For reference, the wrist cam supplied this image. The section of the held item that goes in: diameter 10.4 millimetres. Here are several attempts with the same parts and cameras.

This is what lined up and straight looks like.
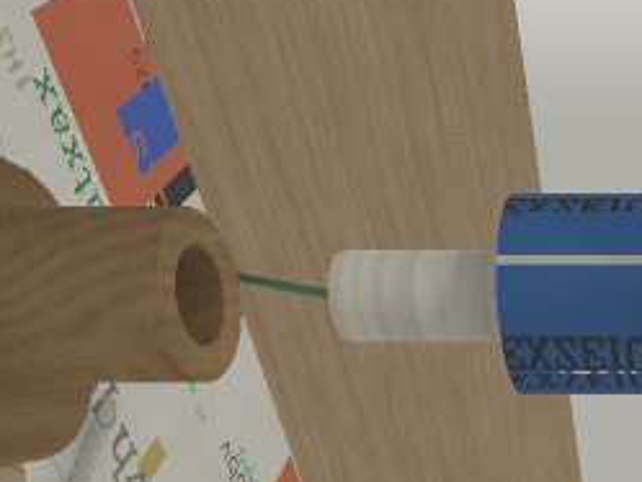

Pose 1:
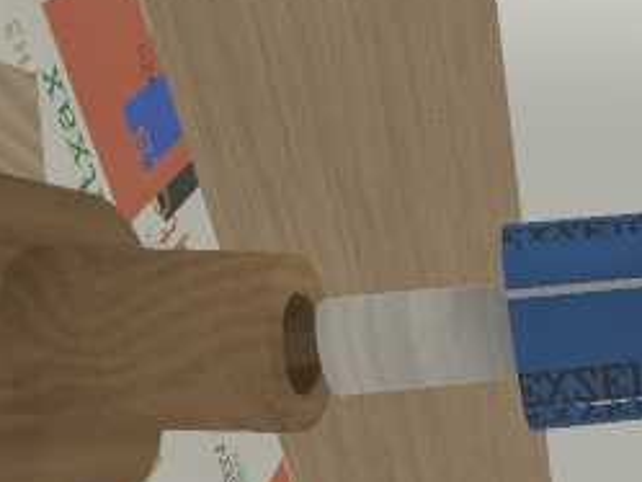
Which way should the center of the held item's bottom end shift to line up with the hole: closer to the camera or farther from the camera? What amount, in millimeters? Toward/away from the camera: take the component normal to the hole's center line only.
3.9 mm farther
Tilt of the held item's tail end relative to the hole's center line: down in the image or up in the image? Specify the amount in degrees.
7 degrees up

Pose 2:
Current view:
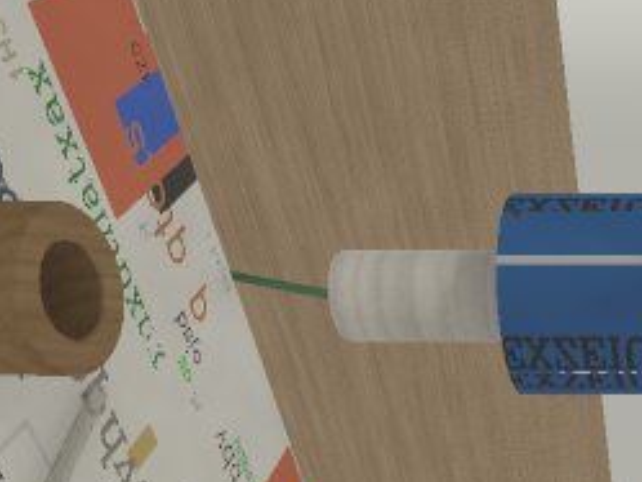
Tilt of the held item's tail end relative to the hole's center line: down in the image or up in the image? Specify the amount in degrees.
1 degree up

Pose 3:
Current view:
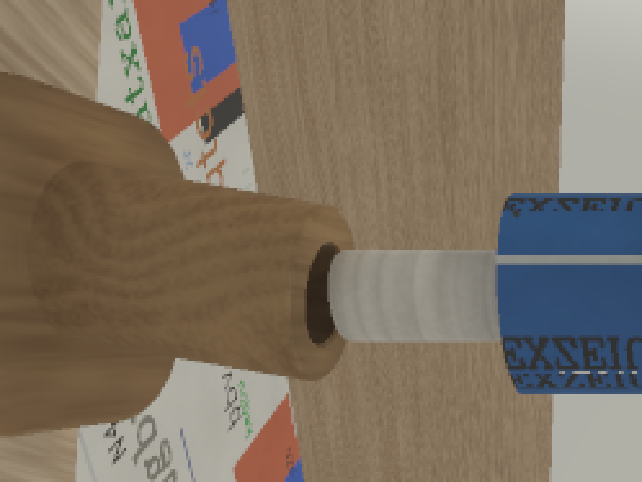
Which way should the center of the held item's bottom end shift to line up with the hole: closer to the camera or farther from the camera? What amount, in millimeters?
1.6 mm closer
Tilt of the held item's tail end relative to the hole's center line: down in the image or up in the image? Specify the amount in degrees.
10 degrees up

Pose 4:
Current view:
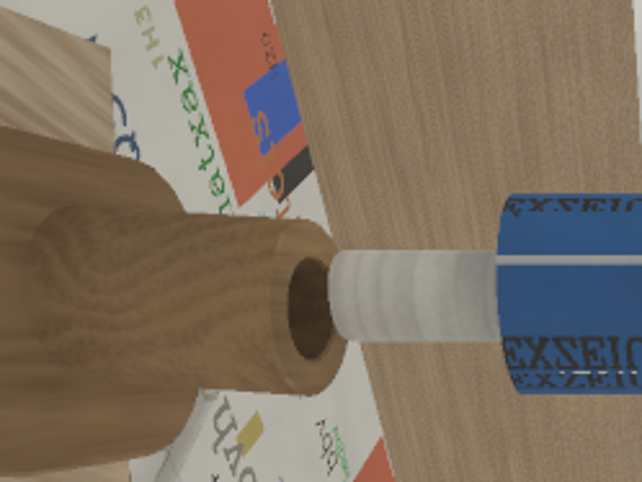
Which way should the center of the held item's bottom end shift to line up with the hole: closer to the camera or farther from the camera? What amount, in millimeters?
1.6 mm closer
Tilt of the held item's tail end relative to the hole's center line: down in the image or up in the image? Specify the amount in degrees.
4 degrees up

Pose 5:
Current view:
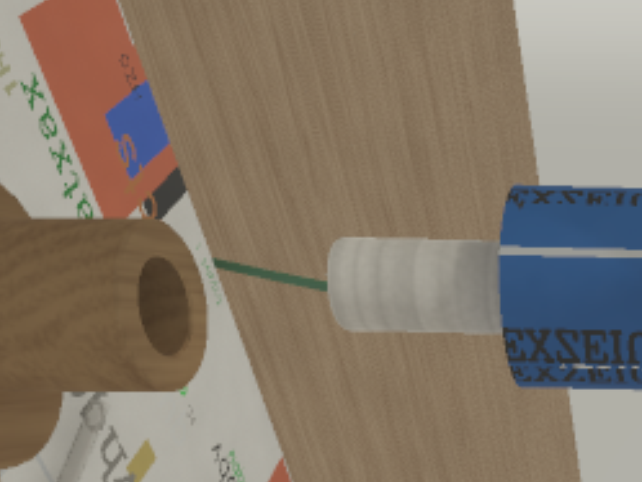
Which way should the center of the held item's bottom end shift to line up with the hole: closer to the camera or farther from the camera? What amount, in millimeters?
2.3 mm farther
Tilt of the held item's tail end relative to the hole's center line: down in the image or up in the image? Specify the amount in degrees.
1 degree down

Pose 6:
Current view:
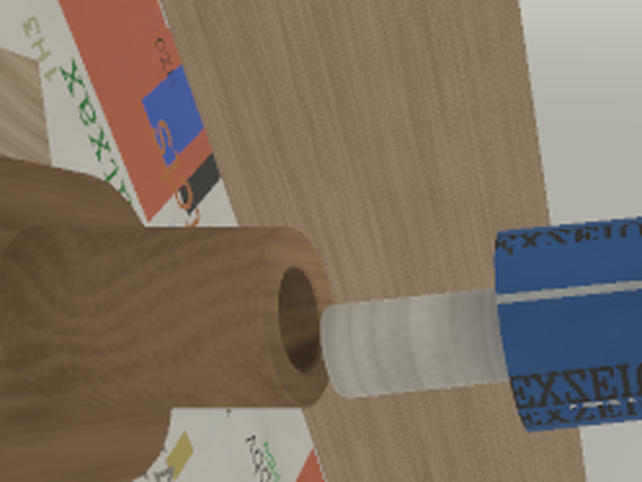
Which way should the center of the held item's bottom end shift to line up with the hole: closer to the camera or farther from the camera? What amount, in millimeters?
0.9 mm closer
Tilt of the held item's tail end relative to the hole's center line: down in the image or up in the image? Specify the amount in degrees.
6 degrees up

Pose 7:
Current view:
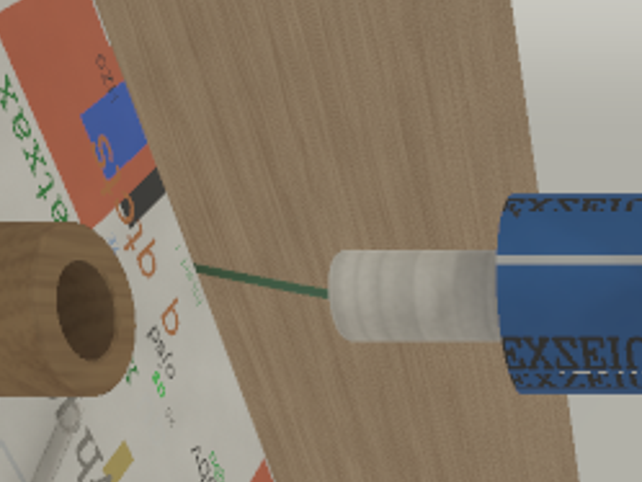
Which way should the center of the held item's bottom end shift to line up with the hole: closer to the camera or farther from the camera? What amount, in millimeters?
0.2 mm farther
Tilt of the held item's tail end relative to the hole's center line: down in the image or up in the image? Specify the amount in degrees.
0 degrees
